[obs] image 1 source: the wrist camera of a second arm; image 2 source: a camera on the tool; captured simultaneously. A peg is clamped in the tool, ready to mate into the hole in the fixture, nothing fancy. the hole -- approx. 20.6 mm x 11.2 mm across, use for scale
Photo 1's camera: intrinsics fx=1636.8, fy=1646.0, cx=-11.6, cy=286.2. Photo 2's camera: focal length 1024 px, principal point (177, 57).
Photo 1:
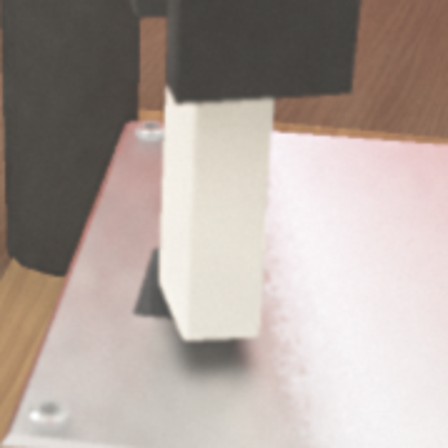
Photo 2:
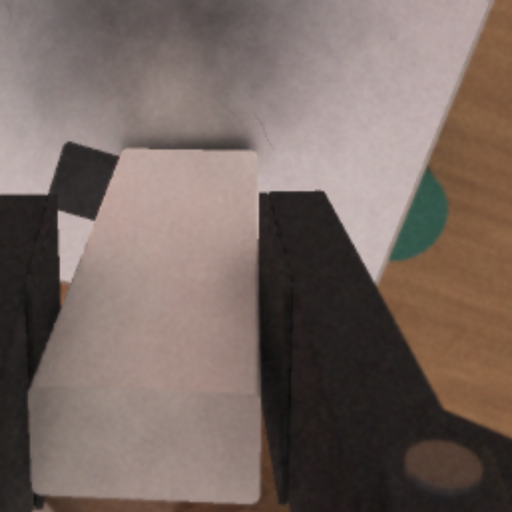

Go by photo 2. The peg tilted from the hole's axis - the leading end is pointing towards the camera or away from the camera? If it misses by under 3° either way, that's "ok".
ok

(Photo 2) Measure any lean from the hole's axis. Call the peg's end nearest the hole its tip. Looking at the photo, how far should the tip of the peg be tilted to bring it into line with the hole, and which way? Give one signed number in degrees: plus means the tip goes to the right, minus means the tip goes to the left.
-5°

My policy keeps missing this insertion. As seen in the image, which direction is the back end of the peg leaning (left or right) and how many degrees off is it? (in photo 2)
Left, 5 degrees

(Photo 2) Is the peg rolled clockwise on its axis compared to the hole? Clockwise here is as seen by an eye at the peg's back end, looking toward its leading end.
no

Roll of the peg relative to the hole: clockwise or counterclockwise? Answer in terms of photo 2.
counterclockwise

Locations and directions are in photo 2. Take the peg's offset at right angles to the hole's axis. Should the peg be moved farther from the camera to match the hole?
Yes

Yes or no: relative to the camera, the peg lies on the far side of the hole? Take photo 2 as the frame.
No
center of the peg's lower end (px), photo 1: (207, 306)
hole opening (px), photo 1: (179, 283)
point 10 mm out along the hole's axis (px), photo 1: (181, 225)
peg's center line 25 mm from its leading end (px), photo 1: (215, 142)
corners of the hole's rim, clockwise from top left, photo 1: (153, 247), (224, 253), (208, 323), (131, 315)
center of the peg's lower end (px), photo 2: (189, 184)
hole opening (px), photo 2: (119, 192)
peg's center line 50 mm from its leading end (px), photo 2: (159, 355)
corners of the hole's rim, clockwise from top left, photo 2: (64, 139), (195, 179), (172, 243), (44, 206)
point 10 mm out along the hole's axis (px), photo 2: (117, 219)
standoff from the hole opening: 2 mm
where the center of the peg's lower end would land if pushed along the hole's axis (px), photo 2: (188, 178)
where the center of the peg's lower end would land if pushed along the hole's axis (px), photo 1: (207, 319)

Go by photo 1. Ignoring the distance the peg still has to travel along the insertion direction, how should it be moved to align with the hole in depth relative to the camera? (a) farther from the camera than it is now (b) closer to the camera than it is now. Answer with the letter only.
a

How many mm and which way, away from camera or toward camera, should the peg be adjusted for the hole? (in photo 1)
10 mm away from the camera.
